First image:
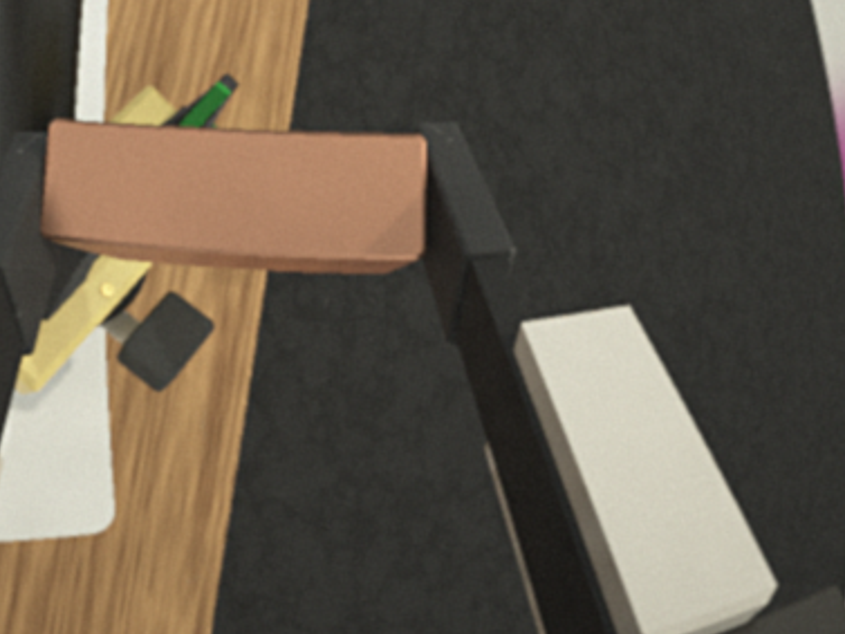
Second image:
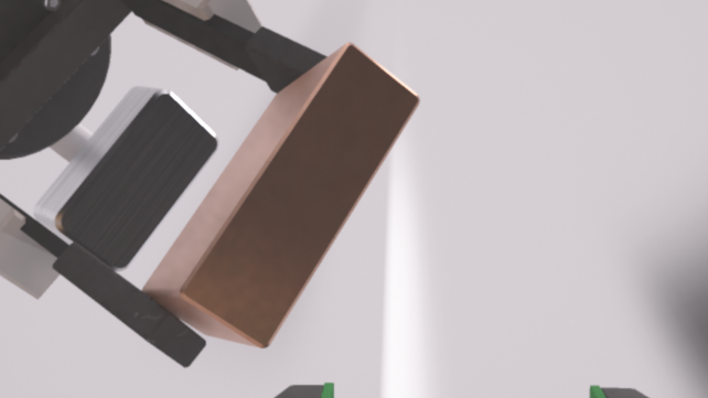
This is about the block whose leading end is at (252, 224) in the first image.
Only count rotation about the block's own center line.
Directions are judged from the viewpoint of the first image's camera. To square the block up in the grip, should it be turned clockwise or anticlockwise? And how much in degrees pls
Anticlockwise, 5°

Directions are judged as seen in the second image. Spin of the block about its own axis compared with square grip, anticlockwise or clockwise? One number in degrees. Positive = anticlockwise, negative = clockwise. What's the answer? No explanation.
5
